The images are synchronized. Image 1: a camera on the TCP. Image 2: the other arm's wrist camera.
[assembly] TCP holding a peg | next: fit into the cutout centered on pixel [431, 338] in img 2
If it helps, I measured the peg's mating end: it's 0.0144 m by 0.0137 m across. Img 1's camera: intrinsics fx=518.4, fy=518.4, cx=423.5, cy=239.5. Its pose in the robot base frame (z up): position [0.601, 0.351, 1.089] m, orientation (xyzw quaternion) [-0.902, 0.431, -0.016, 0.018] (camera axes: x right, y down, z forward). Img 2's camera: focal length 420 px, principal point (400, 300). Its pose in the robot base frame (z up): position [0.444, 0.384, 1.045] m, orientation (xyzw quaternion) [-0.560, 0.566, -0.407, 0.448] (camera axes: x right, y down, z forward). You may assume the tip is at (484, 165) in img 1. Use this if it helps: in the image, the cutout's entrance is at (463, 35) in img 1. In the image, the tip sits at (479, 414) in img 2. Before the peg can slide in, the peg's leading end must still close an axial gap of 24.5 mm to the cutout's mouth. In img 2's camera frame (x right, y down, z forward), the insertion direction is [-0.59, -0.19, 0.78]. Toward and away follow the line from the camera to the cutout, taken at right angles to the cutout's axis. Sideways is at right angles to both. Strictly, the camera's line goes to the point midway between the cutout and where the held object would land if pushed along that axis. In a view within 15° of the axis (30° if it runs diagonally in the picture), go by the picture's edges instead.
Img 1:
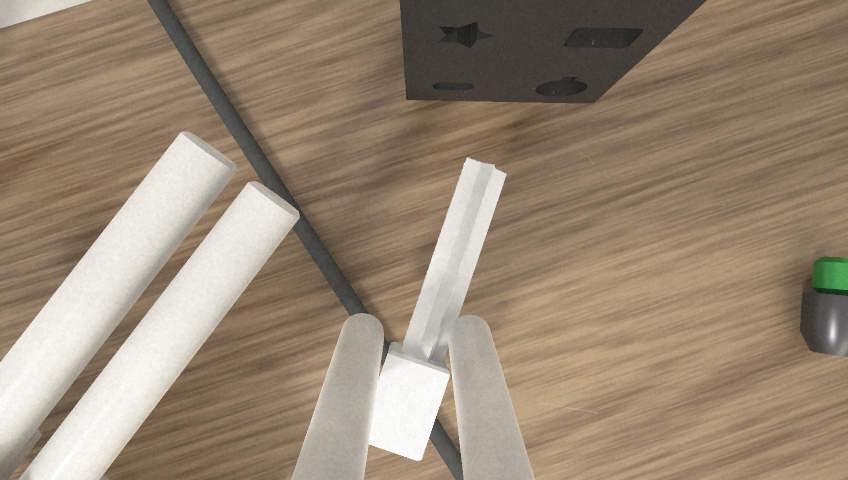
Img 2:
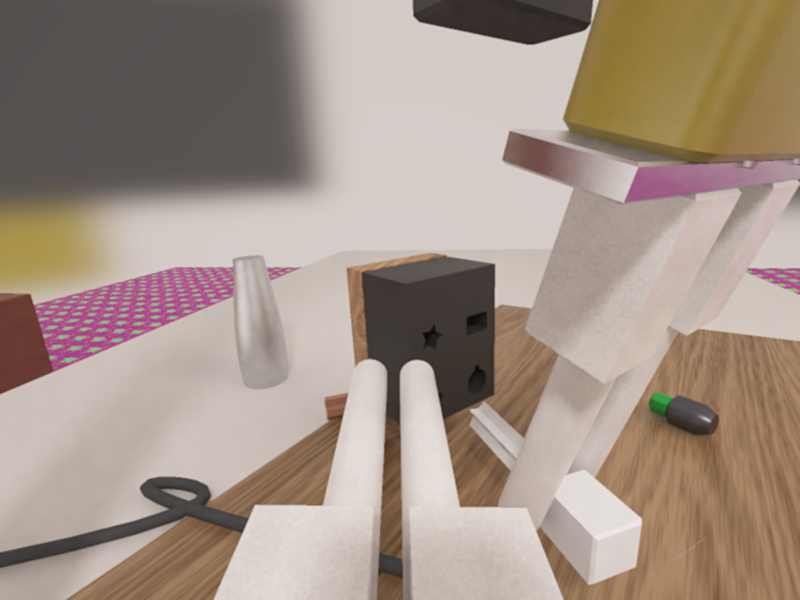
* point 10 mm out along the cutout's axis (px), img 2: (444, 343)
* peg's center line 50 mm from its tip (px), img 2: (539, 475)
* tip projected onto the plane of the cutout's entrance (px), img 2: (447, 397)
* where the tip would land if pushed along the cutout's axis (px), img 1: (485, 88)
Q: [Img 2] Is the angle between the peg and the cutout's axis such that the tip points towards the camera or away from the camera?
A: away
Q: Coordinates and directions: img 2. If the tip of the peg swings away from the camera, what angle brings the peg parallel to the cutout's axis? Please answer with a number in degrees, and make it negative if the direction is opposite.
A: -15
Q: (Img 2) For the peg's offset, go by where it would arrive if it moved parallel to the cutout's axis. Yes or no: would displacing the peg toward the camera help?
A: Yes
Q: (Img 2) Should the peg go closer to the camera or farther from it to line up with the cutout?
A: Closer
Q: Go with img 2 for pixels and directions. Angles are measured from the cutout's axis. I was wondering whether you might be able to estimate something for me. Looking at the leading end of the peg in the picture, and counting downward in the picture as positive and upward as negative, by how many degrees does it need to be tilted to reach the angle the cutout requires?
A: +11°
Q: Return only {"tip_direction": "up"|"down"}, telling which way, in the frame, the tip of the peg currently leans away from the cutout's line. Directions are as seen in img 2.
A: {"tip_direction": "up"}
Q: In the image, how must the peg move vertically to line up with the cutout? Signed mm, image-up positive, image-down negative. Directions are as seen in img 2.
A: +25.1 mm
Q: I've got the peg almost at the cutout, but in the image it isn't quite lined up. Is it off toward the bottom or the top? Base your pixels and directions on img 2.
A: bottom
